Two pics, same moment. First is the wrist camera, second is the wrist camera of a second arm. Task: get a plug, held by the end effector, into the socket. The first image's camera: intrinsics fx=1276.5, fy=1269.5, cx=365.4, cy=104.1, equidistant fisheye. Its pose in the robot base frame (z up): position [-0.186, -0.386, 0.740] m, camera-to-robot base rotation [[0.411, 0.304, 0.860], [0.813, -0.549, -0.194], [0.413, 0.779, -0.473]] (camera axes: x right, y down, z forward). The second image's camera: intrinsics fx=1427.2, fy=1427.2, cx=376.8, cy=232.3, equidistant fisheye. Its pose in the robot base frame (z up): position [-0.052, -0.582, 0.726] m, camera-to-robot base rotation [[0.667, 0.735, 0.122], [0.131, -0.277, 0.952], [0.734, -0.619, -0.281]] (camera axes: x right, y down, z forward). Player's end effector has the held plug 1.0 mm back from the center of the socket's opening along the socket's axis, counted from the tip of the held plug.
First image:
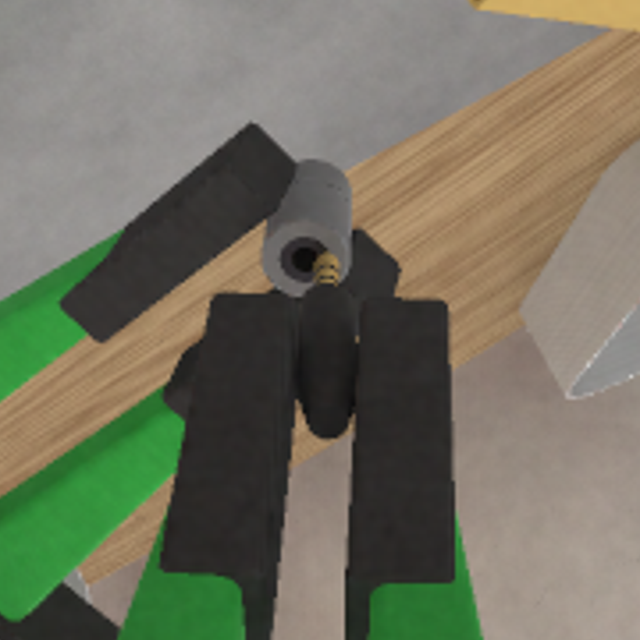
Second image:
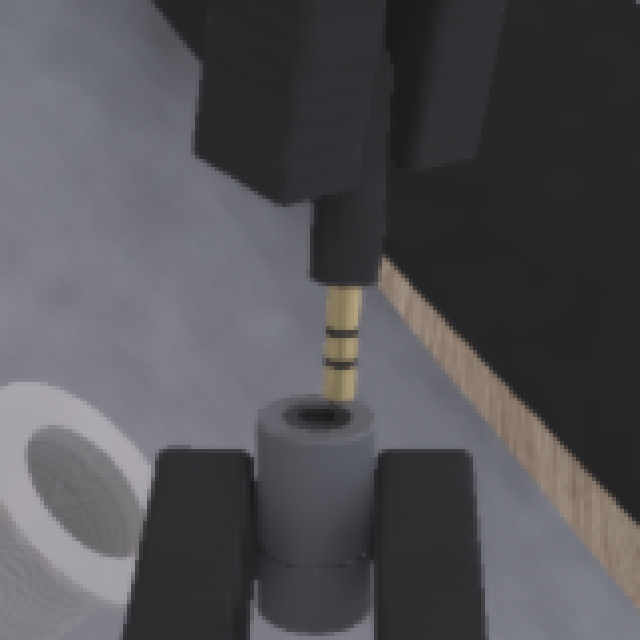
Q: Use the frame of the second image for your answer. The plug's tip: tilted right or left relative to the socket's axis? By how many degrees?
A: Left, 1 degree
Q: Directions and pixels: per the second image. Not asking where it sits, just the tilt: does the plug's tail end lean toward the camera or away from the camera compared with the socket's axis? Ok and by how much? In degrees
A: Away, 2 degrees
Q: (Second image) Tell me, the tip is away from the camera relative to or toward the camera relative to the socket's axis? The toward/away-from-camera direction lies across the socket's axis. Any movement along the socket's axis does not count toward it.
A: Away
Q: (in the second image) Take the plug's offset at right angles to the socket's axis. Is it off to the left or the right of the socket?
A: right
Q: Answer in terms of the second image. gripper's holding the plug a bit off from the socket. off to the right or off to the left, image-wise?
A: to the right
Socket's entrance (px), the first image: (305, 259)
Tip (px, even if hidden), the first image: (327, 262)
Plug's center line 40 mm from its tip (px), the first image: (327, 408)
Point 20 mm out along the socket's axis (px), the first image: (297, 325)
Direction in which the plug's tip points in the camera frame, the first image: [-0.03, -0.32, 0.95]
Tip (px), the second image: (338, 399)
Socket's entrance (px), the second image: (317, 416)
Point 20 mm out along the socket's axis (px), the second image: (321, 239)
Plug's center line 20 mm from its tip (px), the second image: (347, 222)
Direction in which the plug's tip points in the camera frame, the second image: [-0.05, 0.97, 0.25]
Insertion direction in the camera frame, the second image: [-0.04, 0.96, 0.28]
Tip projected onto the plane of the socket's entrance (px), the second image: (338, 408)
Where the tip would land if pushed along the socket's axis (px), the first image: (327, 259)
